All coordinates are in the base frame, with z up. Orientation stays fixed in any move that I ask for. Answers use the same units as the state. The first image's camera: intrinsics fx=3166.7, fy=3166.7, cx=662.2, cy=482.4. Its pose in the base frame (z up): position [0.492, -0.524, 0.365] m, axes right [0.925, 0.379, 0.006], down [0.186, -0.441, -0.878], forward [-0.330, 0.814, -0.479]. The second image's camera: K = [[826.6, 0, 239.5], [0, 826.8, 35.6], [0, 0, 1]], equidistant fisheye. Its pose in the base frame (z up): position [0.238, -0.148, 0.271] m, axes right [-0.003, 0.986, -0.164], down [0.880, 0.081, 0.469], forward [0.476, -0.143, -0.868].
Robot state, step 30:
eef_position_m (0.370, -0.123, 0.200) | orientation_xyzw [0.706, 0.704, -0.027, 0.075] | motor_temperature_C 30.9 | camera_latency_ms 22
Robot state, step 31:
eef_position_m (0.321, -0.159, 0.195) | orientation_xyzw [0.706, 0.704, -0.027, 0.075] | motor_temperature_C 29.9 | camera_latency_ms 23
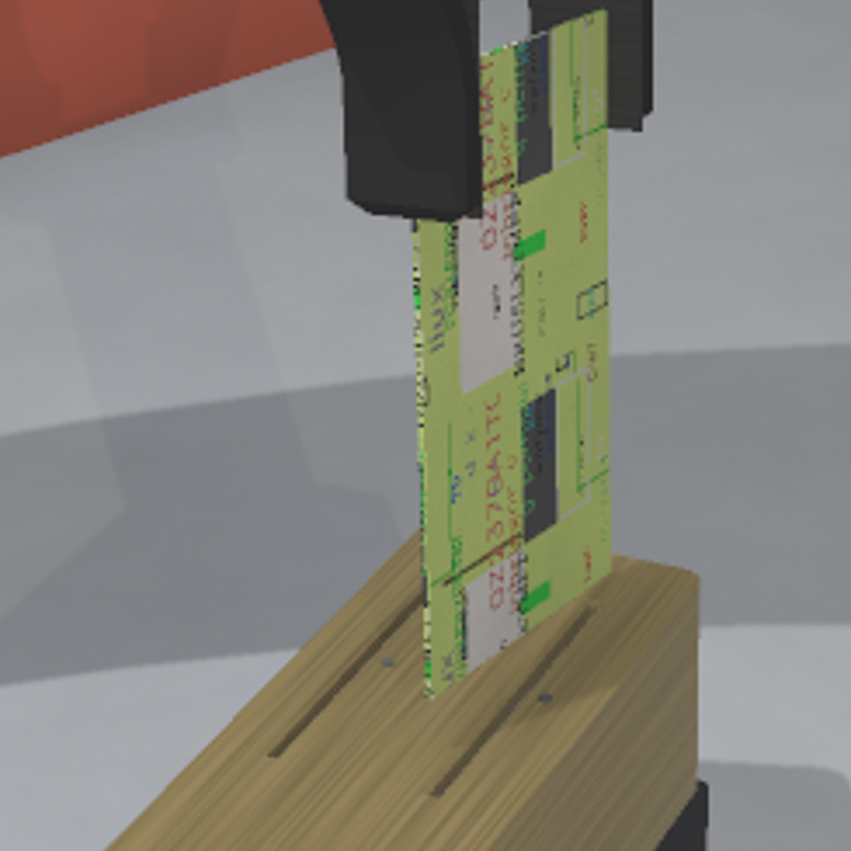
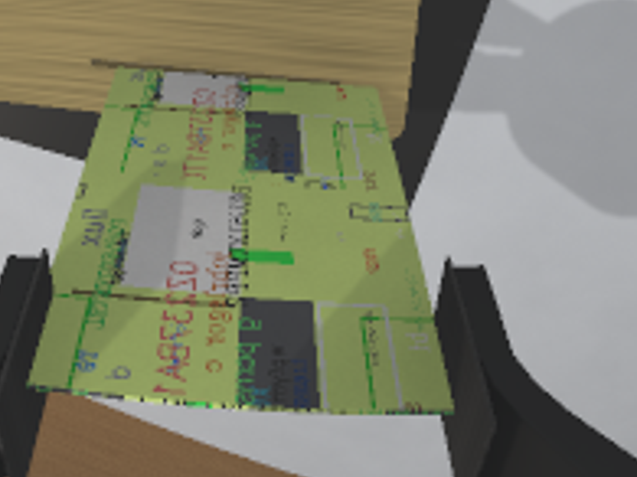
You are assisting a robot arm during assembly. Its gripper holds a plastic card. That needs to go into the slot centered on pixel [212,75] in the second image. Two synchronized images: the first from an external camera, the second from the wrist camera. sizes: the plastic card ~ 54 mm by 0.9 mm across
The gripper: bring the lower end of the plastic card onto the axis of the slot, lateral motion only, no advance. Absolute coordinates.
(0.324, -0.167, 0.195)

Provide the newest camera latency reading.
23 ms

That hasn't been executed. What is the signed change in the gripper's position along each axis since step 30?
(-0.049, -0.036, -0.005)
